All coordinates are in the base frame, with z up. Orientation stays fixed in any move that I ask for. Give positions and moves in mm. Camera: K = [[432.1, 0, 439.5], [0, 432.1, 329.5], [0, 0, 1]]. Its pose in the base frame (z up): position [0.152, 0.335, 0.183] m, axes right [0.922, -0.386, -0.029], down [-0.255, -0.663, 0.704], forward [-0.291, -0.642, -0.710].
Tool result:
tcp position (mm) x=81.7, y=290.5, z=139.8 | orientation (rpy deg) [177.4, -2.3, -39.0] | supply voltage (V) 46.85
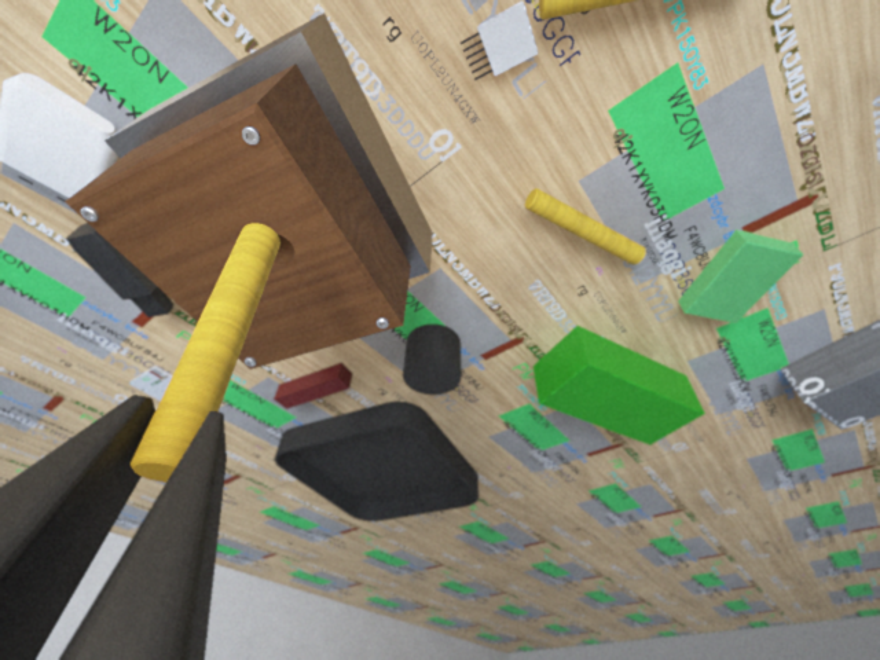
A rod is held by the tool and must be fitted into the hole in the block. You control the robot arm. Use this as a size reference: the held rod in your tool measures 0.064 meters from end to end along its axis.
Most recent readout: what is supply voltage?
46.85 V

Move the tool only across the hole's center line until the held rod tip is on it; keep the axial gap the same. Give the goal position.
x=71.9, y=279.0, z=139.8
